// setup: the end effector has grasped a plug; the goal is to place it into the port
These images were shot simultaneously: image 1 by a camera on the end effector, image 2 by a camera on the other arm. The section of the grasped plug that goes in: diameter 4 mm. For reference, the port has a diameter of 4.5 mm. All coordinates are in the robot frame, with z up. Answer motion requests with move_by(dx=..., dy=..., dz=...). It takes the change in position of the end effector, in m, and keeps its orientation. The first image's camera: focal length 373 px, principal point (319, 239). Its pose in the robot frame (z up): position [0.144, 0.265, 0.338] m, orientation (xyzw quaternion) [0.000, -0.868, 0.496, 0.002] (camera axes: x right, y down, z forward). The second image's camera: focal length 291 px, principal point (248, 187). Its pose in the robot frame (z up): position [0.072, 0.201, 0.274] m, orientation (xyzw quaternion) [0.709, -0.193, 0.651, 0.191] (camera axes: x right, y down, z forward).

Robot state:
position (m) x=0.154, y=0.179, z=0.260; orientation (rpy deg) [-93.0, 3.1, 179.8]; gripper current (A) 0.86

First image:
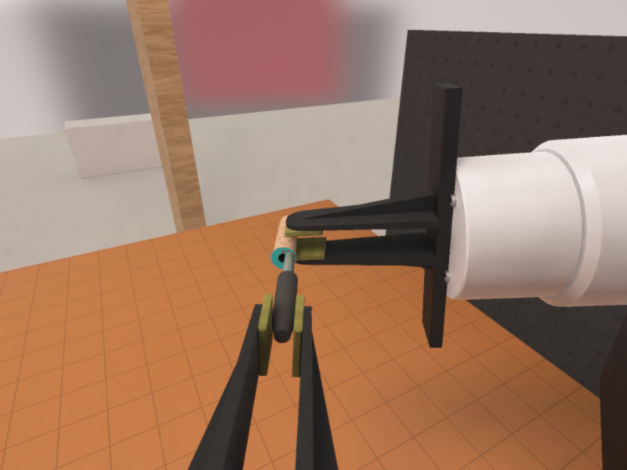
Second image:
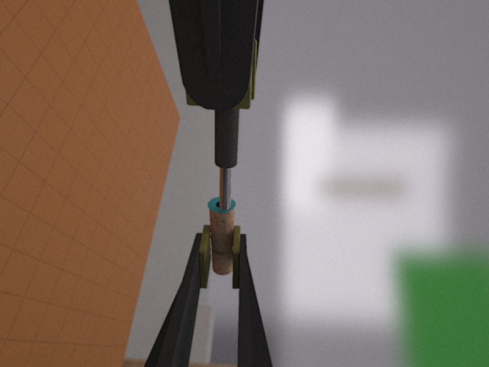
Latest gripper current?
0.86 A
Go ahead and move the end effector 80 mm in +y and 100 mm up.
move_by(dx=0.000, dy=0.080, dz=0.100)
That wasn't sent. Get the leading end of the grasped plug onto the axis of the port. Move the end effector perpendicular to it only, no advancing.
move_by(dx=0.003, dy=0.000, dz=-0.002)
